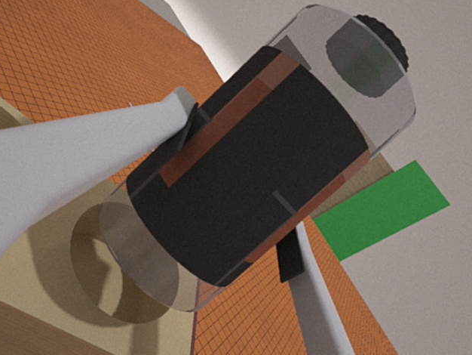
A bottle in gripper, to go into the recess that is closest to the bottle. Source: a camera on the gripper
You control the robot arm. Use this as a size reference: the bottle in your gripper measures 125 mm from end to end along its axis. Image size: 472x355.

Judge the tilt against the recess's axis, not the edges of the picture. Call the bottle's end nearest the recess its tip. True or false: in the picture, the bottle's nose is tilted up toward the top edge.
False

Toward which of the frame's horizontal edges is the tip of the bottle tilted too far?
Toward the bottom edge

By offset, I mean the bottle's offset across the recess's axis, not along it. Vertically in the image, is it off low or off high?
Low

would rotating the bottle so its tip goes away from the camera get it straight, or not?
yes

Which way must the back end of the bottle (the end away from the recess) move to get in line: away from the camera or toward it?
Toward it

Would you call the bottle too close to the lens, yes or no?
Yes

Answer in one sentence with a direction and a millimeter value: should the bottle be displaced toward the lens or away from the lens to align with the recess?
It should be displaced 11.5 mm away from the lens.
